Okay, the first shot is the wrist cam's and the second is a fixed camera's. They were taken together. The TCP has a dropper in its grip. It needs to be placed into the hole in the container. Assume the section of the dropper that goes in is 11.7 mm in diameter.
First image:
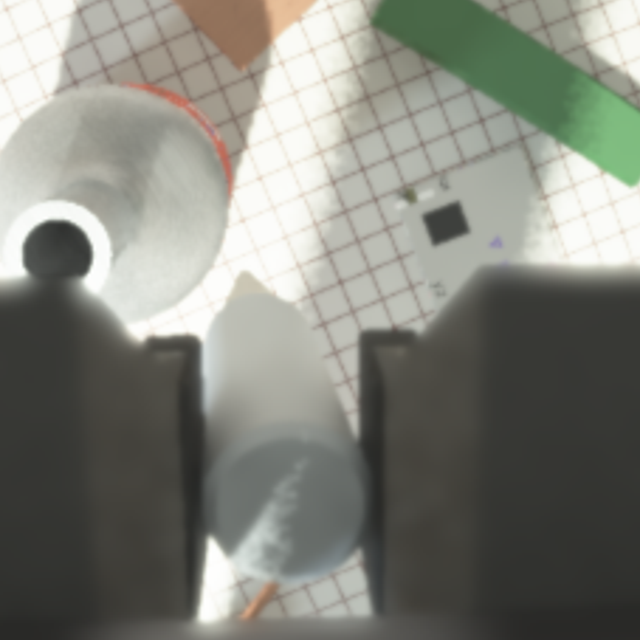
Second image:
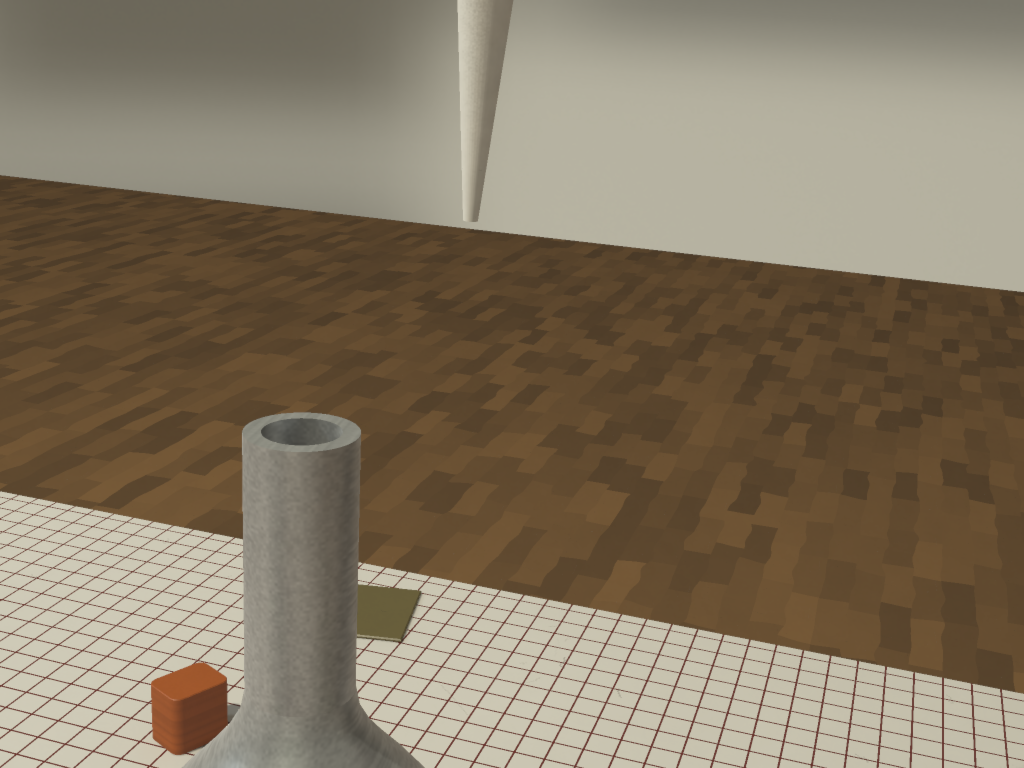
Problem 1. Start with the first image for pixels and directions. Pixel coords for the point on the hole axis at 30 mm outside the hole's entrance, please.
[31, 279]
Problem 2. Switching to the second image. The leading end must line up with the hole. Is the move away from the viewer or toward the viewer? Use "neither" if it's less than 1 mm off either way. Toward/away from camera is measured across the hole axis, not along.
Away
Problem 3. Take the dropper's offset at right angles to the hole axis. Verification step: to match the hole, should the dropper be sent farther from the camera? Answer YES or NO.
YES
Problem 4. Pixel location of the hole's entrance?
[302, 431]
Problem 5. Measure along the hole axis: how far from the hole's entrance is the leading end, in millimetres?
44.7 mm
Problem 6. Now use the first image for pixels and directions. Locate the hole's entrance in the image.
[57, 255]
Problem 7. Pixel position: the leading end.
[244, 275]
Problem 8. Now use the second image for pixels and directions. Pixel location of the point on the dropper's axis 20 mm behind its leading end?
[479, 90]
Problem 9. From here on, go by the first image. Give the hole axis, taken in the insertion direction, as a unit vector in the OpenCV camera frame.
[-0.04, -0.26, 0.96]
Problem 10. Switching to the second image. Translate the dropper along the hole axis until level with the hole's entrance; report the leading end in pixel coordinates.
[458, 485]
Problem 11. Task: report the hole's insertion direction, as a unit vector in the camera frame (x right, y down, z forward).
[-0.05, 0.95, 0.30]
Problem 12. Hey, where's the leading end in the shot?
[470, 220]
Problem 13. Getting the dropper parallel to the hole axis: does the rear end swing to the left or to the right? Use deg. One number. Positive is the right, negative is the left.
-1.1
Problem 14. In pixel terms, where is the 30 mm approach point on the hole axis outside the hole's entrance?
[303, 271]
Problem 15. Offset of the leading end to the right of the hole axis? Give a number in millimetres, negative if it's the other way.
27.4
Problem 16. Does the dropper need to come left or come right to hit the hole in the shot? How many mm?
Left, 27.4 mm
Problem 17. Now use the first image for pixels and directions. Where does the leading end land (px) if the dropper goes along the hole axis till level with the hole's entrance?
[244, 240]
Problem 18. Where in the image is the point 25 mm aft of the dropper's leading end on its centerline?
[250, 303]
